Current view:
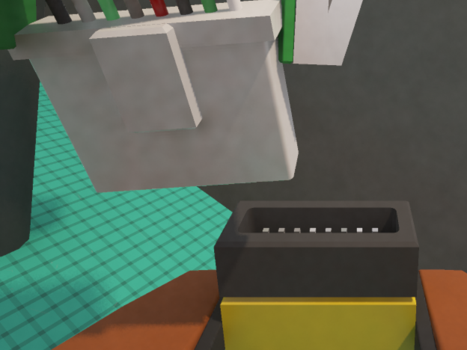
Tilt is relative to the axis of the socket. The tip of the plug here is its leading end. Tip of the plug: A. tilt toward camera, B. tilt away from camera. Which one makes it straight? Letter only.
A
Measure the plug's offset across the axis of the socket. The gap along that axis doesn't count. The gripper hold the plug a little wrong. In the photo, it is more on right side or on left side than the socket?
Left side
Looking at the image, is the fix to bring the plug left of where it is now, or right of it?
The fix is to bring it right.
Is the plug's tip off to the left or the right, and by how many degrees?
The right, 7.1°
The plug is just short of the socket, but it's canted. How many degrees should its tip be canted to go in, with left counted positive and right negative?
+7.1°
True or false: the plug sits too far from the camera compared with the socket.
False
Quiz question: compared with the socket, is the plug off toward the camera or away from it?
Toward it
